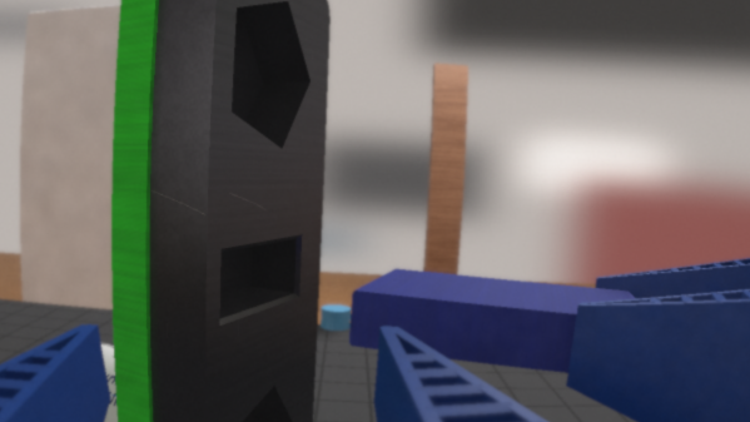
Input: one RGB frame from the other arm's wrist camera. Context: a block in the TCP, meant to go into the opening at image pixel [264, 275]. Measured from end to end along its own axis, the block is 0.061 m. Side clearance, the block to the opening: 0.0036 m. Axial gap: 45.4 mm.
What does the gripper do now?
Swing the block's back end 6 deg closer to the camera, pivoting on its tip. Move the block 3 mm up in the image and 26 mm farther from the camera. Then slide it straight in.
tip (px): x=373, y=302
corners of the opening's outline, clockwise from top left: x=223, y=253, x=300, y=238, x=297, y=293, x=222, y=320
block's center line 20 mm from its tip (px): x=459, y=312
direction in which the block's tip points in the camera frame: [-0.92, -0.09, 0.37]
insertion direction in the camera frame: [-0.88, -0.10, 0.47]
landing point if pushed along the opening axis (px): x=213, y=277
